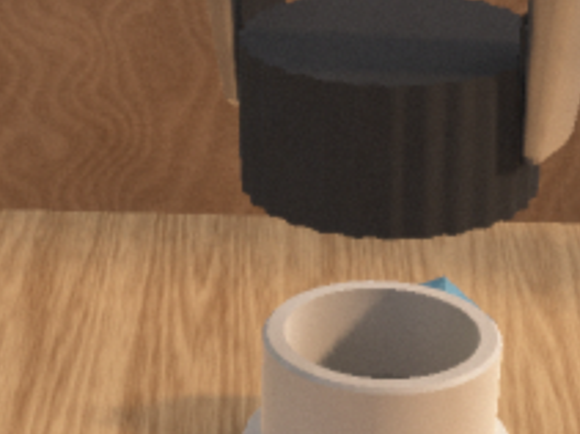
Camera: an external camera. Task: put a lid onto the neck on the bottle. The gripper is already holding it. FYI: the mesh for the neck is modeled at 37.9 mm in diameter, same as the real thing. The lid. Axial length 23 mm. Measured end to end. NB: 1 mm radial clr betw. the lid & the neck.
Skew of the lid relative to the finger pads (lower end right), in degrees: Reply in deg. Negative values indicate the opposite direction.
0

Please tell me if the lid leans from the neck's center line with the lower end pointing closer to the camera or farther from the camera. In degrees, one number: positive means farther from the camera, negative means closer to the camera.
-1

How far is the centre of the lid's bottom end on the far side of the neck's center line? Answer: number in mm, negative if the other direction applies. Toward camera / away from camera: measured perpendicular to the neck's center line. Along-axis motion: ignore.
3.3

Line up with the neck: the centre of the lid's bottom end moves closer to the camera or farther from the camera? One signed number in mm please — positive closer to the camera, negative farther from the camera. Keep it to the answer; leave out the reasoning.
3.3

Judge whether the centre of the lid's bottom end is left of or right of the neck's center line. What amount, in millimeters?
0.0 mm
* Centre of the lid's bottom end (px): (389, 180)
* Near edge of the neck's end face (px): (379, 387)
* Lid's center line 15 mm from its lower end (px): (391, 87)
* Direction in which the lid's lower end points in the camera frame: [-0.01, 0.89, 0.46]
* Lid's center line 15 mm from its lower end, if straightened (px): (394, 88)
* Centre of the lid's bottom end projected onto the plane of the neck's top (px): (383, 322)
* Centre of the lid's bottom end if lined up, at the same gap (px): (389, 189)
